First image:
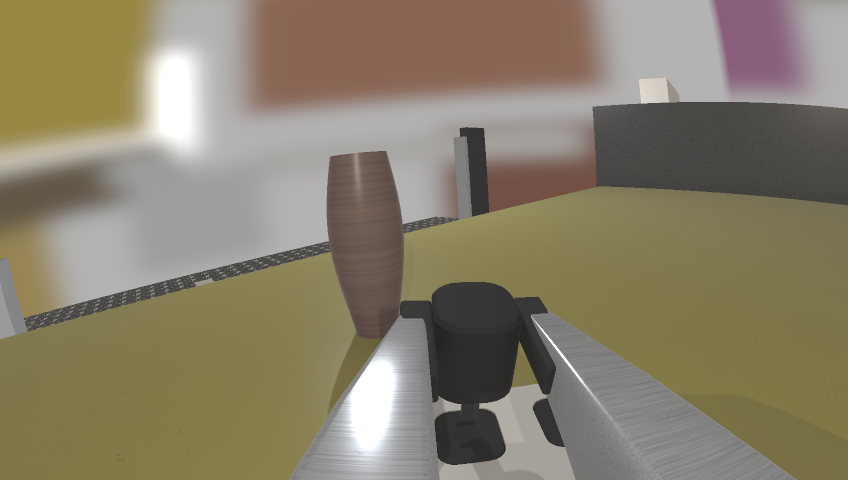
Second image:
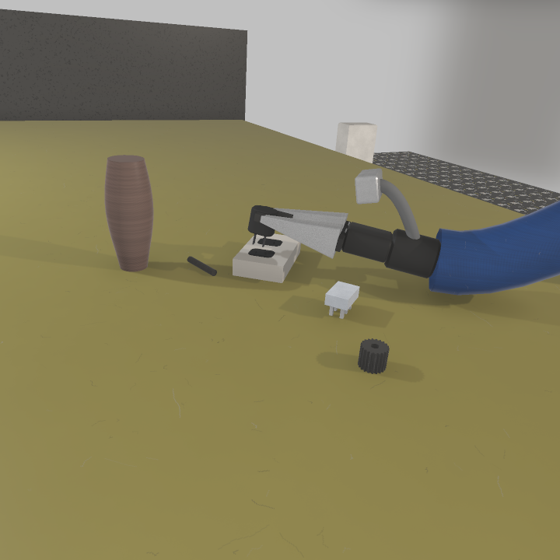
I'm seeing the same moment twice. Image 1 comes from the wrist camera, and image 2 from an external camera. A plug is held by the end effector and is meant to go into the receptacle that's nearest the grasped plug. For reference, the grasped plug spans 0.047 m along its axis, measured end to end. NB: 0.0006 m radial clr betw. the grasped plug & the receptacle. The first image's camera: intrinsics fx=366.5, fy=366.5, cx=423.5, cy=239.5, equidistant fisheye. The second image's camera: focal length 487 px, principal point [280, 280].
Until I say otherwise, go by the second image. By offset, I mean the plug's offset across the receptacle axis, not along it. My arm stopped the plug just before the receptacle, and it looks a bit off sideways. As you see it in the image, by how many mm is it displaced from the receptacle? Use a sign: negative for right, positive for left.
+4.6 mm
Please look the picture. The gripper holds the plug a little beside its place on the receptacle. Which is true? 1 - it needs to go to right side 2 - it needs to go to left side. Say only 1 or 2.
1
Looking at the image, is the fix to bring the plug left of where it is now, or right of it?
The fix is to bring it right.
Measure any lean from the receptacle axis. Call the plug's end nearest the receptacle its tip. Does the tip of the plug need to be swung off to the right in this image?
Yes.
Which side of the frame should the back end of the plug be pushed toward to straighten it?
Left
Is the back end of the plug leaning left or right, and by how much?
Right, 8°
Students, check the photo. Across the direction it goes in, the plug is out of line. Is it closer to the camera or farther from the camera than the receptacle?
Farther
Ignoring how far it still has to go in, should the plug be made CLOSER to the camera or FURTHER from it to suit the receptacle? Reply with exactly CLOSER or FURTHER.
CLOSER
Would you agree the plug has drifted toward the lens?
No
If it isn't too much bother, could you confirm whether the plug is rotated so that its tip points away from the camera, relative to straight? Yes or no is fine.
No
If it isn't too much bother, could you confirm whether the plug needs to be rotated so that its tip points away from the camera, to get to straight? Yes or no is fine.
Yes
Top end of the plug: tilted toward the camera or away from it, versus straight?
Away
